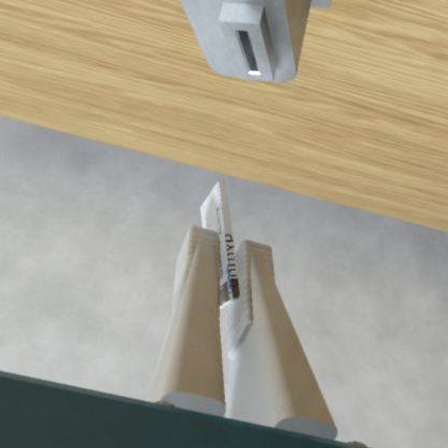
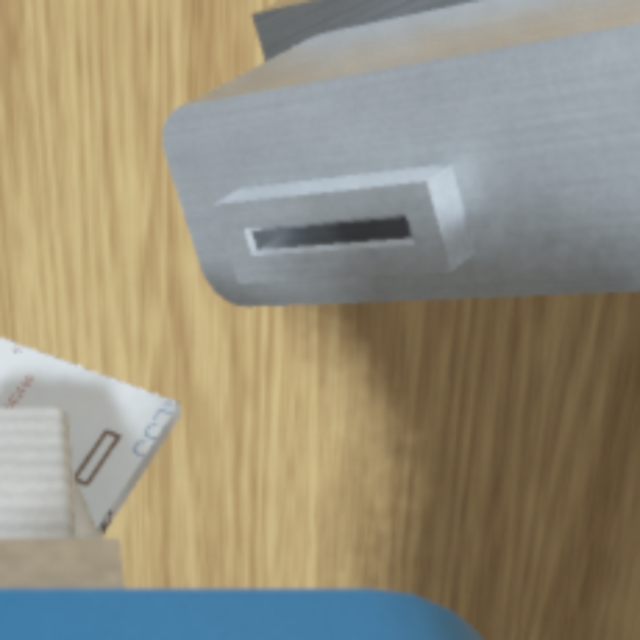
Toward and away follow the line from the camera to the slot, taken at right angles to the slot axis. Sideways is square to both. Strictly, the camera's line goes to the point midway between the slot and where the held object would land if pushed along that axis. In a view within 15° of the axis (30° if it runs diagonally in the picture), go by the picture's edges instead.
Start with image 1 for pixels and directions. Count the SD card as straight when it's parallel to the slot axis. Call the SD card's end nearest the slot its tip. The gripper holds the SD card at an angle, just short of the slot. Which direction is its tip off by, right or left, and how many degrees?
Left, 19 degrees
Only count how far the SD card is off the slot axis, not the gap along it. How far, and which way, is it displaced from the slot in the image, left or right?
0.8 mm left
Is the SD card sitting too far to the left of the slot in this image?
Yes
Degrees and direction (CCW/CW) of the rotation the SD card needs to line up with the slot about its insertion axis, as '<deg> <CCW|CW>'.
26 CCW
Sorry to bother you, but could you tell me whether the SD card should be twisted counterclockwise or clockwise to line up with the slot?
Counterclockwise
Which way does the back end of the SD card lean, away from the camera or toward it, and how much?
Toward the camera, 6 degrees.
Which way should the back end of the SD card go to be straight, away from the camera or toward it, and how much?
Away from the camera, 6 degrees.
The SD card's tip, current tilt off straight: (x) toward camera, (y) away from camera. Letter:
y
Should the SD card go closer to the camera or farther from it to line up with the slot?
Closer
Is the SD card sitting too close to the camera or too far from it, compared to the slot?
Too far
